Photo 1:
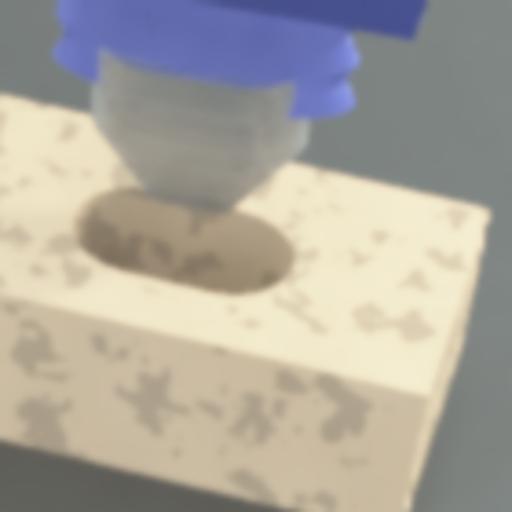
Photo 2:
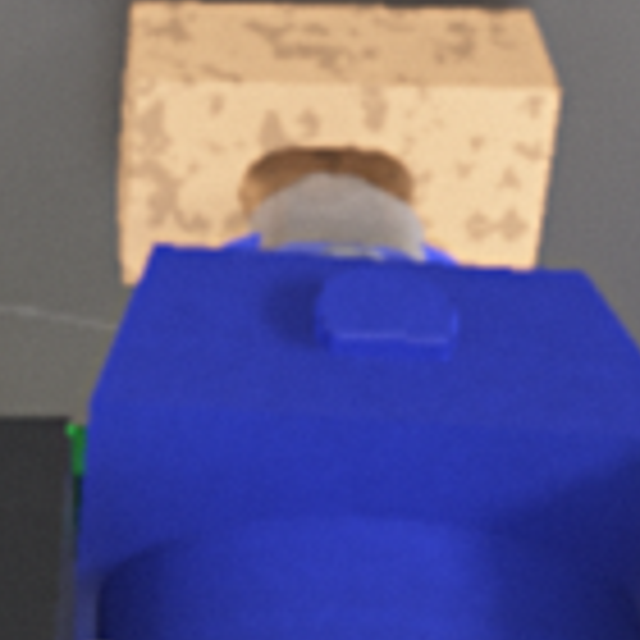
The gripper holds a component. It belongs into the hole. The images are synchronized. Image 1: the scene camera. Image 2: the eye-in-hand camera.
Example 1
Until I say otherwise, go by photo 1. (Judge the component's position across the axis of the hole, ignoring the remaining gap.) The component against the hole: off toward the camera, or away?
away
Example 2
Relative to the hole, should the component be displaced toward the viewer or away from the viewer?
Toward the viewer
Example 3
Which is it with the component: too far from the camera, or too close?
Too far from the camera, 2 mm.
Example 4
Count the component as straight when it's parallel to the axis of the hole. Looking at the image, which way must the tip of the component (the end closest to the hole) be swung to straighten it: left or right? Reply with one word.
left
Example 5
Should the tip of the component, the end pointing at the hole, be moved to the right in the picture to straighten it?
No
